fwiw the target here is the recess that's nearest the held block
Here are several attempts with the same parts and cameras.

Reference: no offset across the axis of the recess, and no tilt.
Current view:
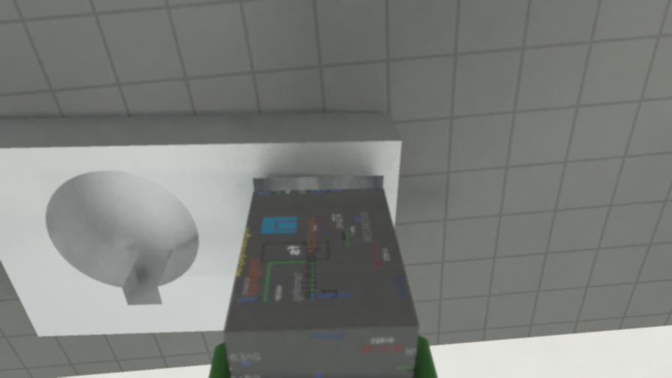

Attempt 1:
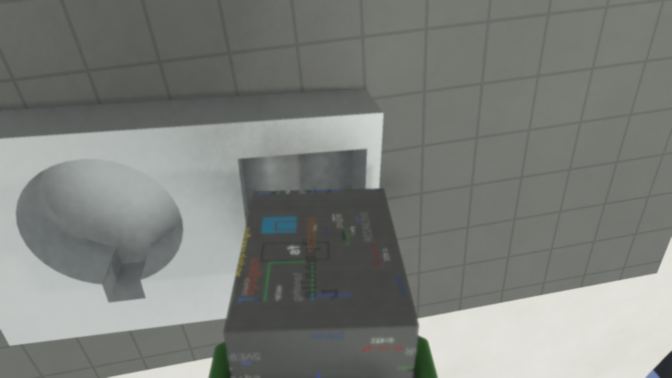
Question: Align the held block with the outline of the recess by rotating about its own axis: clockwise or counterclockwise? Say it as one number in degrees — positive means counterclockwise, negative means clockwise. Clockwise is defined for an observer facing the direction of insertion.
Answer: 0
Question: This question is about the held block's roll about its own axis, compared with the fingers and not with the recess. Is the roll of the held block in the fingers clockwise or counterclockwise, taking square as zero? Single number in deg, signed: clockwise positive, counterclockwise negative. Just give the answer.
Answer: 0
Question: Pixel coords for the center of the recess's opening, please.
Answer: x=305, y=207
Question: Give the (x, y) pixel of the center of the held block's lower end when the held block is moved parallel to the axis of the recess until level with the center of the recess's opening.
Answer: x=315, y=220

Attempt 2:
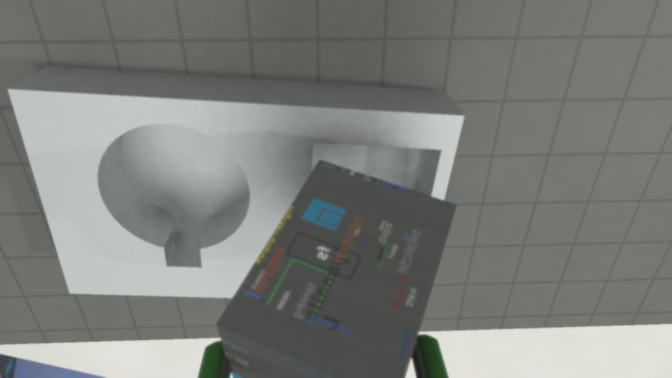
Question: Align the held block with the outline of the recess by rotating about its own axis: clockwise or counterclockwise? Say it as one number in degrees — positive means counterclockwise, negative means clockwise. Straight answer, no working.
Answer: 2
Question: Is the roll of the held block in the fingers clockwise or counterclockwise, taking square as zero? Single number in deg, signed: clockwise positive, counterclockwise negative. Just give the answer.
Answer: 3
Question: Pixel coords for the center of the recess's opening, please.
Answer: x=370, y=200
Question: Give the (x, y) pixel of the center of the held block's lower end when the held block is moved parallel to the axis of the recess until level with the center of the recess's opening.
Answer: x=371, y=194

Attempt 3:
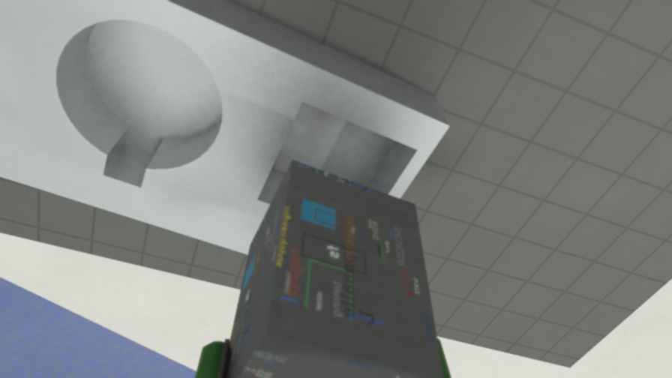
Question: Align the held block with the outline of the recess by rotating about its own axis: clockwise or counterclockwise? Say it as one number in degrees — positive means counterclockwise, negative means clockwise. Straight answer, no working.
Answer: -1
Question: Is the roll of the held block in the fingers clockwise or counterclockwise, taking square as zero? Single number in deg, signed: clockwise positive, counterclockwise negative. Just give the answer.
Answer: 24
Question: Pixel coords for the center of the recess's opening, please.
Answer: x=334, y=175
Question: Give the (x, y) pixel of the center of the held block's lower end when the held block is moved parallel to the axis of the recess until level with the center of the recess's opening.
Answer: x=328, y=190

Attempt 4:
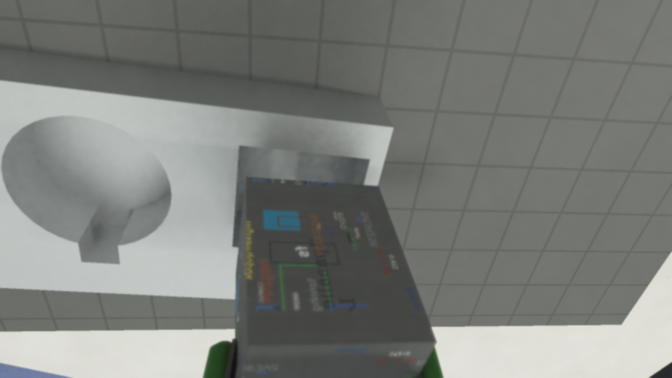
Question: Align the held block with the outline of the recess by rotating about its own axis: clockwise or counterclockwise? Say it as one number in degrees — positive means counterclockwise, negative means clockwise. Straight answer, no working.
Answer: 1
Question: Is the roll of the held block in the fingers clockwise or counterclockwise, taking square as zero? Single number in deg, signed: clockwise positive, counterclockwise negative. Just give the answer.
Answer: 12
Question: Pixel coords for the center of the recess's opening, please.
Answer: x=297, y=205
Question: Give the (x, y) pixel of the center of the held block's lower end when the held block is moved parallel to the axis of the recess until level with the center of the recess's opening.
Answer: x=302, y=209

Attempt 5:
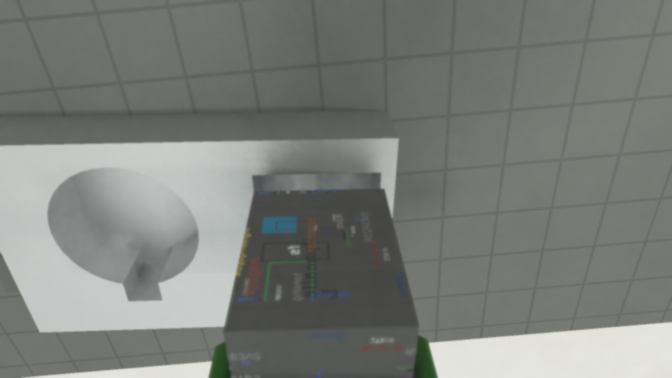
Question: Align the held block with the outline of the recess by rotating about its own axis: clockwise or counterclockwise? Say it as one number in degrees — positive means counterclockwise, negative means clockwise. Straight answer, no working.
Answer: 0
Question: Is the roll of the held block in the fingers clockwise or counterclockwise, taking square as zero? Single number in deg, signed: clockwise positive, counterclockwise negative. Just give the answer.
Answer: 0
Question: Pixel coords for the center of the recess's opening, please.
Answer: x=318, y=226
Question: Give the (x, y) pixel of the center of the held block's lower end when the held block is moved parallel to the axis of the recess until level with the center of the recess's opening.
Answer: x=320, y=226
